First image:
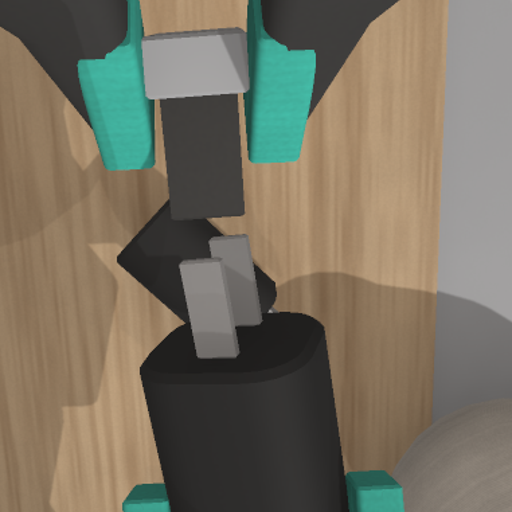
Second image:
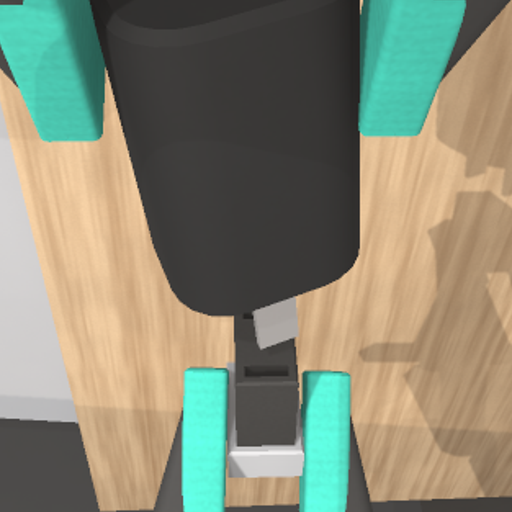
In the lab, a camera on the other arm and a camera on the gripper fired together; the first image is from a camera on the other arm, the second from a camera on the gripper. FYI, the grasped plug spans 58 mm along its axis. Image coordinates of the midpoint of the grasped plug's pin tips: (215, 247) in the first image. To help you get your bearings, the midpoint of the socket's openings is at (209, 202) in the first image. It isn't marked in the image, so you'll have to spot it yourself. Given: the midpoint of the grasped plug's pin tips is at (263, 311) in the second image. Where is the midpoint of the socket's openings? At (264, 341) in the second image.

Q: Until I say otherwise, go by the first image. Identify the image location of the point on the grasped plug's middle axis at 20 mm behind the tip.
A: (236, 366)
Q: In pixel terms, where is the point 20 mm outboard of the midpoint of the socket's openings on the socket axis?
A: (219, 324)
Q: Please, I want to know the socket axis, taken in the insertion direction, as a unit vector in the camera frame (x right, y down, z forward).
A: [-0.07, -0.93, -0.36]
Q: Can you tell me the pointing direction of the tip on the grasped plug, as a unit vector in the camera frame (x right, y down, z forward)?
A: [-0.17, -0.94, -0.28]
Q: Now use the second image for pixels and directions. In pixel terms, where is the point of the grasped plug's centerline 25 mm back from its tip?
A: (247, 194)
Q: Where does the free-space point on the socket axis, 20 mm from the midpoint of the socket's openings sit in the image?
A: (266, 249)
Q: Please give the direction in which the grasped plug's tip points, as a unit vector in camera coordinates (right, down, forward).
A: [0.10, 0.66, 0.75]
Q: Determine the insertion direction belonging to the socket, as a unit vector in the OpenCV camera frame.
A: [0.00, 0.72, 0.69]
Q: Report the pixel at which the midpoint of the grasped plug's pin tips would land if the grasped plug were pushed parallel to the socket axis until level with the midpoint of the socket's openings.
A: (263, 341)
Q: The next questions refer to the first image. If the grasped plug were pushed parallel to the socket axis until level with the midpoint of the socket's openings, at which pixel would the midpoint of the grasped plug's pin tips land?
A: (211, 202)
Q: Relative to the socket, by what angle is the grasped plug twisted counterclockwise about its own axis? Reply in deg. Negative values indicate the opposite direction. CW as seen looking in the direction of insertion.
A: 19
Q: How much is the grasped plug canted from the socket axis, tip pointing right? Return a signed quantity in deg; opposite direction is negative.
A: -6
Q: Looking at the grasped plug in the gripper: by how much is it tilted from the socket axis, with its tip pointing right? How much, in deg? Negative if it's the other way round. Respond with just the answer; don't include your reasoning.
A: -6
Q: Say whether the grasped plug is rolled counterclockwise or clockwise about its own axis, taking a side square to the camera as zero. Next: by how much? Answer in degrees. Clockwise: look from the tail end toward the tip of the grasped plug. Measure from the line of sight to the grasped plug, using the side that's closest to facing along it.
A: 22° counterclockwise
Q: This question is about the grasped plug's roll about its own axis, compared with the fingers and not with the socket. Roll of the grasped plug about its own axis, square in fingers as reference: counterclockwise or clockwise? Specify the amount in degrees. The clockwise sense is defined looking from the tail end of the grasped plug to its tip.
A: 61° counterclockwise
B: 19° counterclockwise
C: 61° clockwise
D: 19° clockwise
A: B
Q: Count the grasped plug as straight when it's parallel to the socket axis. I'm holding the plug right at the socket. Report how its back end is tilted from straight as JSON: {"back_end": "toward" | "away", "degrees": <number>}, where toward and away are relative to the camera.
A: {"back_end": "toward", "degrees": 5}
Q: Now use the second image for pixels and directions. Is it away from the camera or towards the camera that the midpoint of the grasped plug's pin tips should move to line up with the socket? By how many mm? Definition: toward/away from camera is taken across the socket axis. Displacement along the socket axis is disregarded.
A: 0.1 mm away
